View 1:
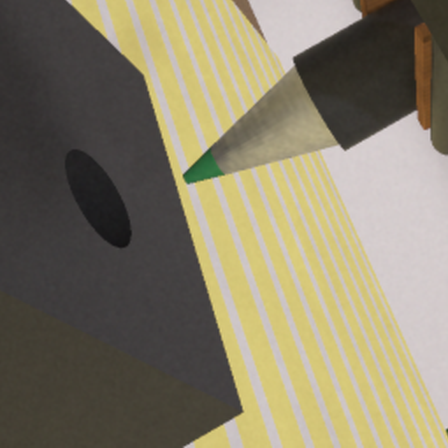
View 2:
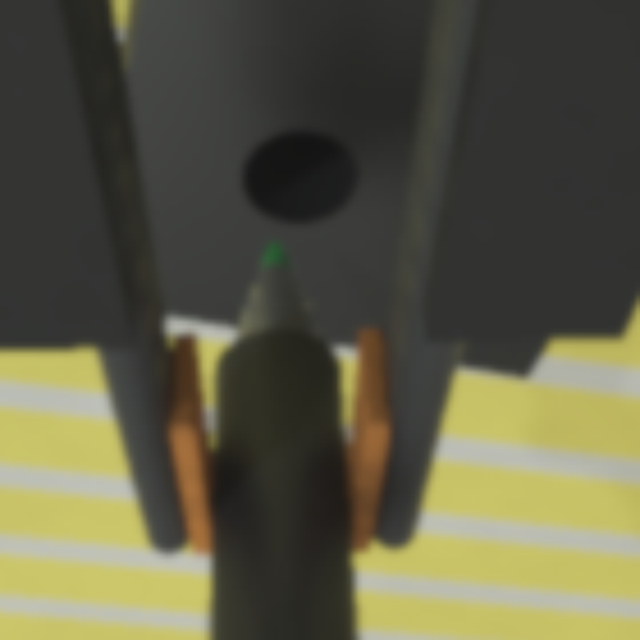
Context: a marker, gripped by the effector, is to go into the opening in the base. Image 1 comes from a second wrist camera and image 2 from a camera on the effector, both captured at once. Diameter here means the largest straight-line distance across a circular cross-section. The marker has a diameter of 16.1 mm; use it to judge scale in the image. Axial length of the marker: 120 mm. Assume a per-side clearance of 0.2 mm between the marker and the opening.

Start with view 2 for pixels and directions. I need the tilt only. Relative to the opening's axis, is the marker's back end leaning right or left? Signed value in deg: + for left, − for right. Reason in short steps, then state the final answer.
Leading end at (275, 246)
50 mm back along its center line: (282, 558)
If it were straight, that would be at (279, 552)
The difference has a component of 2.7 px right
At about 9.0 px/mm, that's 2.7 / 9.0 = 0.3 mm
Its back end leans asin(0.3 / 50) = 0° that way
Answer: 0
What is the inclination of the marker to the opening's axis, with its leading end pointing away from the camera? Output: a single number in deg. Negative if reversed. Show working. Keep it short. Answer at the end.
If it were straight, the marker would be seen about 42° from end-on
It's seen about 43° from end-on
Its back end leans 43 - 42 = 1° farther from the camera, so its leading end points closer to the camera
Answer: -1
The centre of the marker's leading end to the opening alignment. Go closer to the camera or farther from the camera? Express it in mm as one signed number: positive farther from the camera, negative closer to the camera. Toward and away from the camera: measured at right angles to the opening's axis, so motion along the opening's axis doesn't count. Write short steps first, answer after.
View 2: leading end at (275, 246), opening at (299, 178)
View 1: leading end at (185, 179), opening at (99, 198)
Let g be the gap along the axis, d the offset away from view 2's camera, and s the offset to the right in view 2
s ≈ -3.7 mm
In view 2 it looks 8.8 mm out along the axis: 0.63 g + 0.78 d + 0.01 s = 8.8
In view 1 it looks 11.5 mm out along the axis: 0.94 g + 0.32 d + 0.14 s = 11.5
Solving: g = 12.3 mm, d = 1.4 mm
Answer: -1.4
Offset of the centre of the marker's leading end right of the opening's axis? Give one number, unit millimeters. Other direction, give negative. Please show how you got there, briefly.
Leading end at (275, 246), opening at (299, 178)
Gap along the axis ≈ 12.4 mm
Pushed straight in, it lands at (274, 187)
Its miss has a component of 25.7 px left
Scale that way ≈ 7.03 px/mm
Offset = 25.7 / 7.03 = 3.7 mm
Answer: -3.7
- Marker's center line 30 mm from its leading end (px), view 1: (361, 80)
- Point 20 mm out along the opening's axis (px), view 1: (217, 131)
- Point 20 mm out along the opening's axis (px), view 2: (303, 276)
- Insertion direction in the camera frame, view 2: [-0.01, -0.79, 0.61]
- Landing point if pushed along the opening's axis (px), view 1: (112, 221)
